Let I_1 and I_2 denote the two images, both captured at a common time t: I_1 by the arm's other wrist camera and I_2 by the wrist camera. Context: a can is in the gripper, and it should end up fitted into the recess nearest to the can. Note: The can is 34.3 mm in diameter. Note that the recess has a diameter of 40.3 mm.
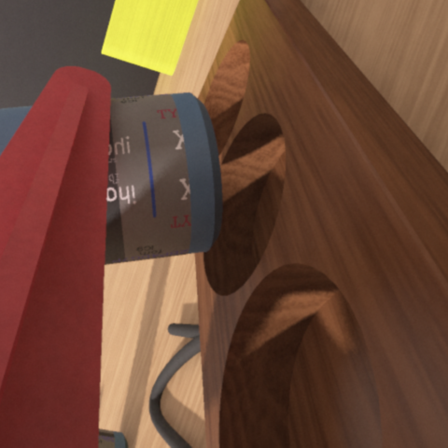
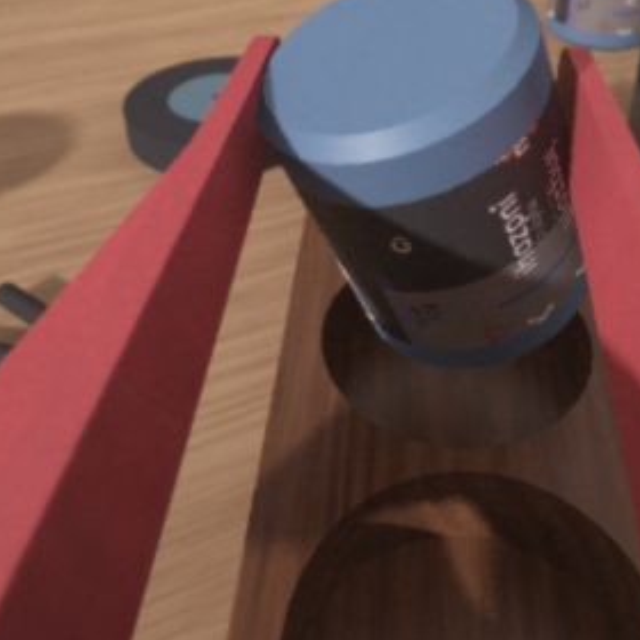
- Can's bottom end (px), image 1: (204, 170)
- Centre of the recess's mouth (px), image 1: (237, 201)
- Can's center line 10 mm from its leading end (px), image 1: (158, 175)
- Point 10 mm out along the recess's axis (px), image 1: (194, 190)
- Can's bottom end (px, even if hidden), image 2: (479, 272)
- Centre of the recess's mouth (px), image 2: (456, 333)
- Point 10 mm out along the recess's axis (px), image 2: (460, 282)
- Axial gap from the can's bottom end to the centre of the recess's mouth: 8.9 mm
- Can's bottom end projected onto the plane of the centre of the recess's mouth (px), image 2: (475, 316)
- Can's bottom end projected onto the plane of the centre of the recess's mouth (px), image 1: (241, 181)

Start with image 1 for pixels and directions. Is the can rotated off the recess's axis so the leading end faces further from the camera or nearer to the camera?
Nearer

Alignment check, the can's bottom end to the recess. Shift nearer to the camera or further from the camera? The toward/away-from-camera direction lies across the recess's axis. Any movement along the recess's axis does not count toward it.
Nearer

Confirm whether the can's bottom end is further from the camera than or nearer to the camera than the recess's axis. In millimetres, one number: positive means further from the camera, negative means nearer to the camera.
1.1

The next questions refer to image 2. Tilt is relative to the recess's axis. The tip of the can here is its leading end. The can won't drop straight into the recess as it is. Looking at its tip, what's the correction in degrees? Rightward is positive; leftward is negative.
-18°

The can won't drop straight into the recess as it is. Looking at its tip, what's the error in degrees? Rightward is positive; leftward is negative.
+18°
